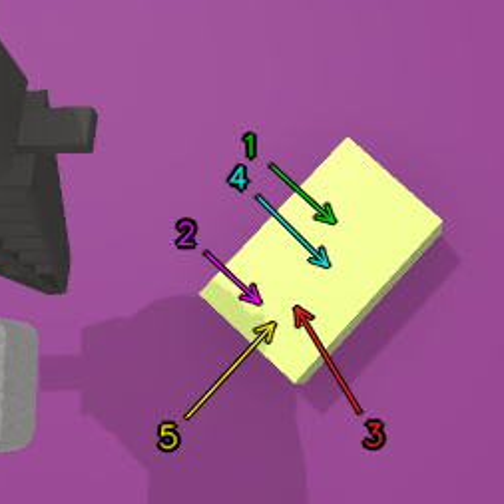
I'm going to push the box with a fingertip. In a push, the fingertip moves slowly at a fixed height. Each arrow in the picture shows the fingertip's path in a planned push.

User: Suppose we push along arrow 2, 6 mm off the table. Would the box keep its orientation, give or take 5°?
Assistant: No
